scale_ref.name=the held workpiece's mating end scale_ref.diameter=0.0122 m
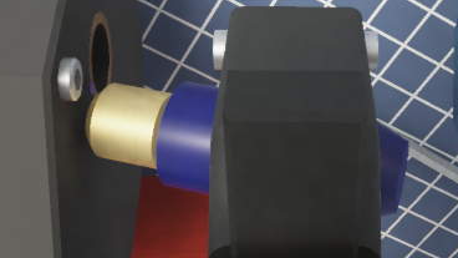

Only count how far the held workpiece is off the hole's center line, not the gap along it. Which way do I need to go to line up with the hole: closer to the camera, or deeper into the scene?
Deeper into the scene.
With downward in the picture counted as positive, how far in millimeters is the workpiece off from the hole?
+10.1 mm
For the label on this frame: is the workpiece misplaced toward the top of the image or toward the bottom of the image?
Bottom
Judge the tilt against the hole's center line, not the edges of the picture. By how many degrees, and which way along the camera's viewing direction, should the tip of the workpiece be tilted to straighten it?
13° toward the camera
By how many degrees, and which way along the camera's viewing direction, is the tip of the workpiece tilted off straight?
13° away from the camera
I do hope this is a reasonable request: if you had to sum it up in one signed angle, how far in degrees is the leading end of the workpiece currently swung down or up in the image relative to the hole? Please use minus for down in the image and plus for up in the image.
+9°
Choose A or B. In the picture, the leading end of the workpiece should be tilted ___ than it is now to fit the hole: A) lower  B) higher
A
